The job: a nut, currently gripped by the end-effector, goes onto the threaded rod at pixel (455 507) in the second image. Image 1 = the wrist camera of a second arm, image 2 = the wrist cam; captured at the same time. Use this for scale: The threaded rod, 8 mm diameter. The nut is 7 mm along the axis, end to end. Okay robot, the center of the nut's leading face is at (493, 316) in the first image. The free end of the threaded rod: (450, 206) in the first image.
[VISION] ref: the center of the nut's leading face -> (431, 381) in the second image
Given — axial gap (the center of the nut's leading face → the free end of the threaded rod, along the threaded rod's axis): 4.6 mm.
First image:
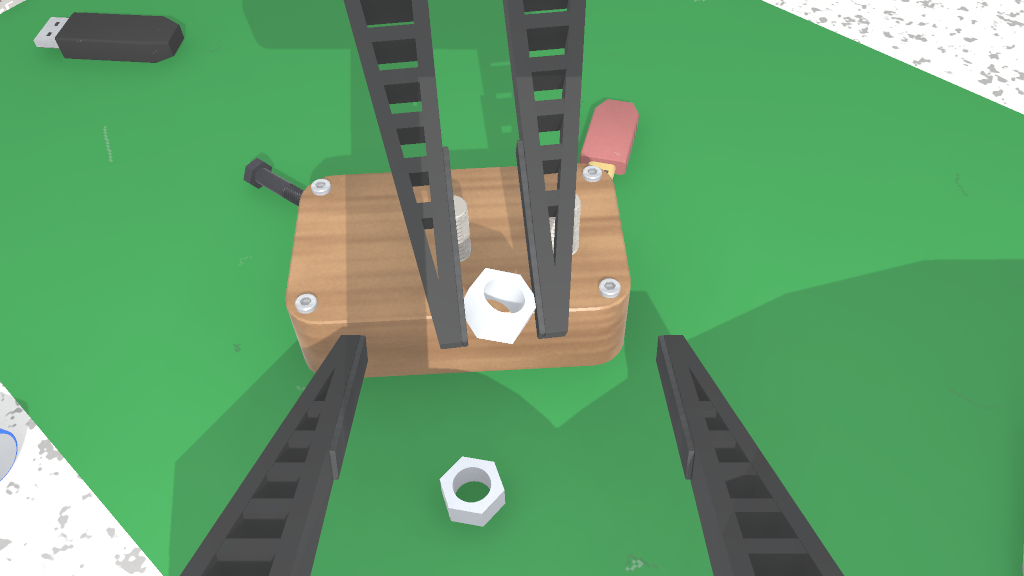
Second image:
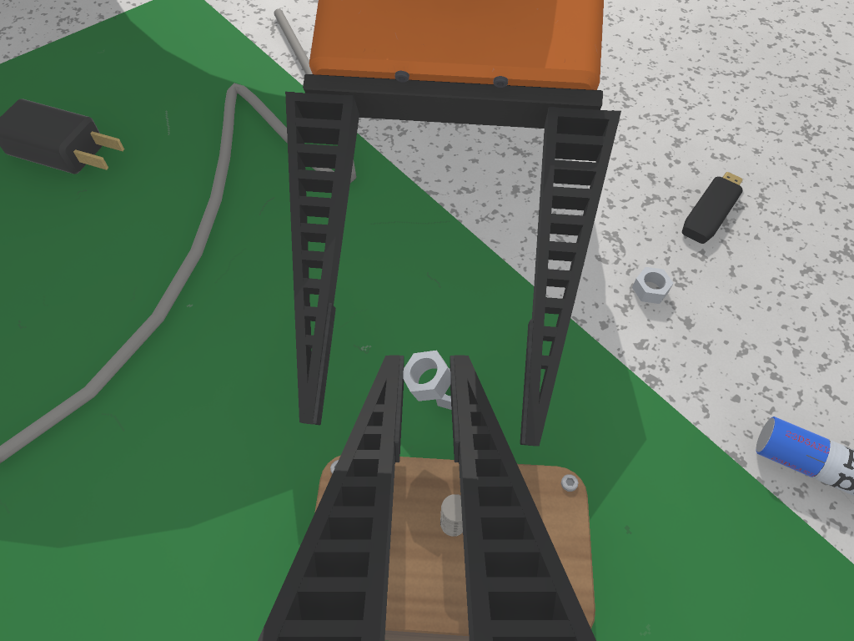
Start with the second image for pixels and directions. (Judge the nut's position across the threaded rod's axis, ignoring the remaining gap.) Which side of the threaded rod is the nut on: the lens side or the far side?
the far side
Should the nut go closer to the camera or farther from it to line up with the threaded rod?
Closer
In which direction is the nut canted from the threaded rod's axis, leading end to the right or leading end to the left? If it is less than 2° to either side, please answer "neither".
right
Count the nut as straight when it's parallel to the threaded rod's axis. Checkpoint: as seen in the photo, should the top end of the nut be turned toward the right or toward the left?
right
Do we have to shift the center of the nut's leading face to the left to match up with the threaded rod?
no
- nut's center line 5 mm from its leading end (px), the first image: (501, 301)
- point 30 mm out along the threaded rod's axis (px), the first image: (439, 103)
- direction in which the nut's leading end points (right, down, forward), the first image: [-0.34, 0.61, 0.71]
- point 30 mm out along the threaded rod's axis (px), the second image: (459, 470)
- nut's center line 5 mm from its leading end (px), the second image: (425, 373)
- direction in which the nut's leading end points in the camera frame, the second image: [0.36, 0.52, 0.78]
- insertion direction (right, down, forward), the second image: [0.00, 0.54, 0.84]
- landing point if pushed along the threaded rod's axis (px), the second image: (431, 388)
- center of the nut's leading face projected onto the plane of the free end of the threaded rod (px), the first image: (494, 330)
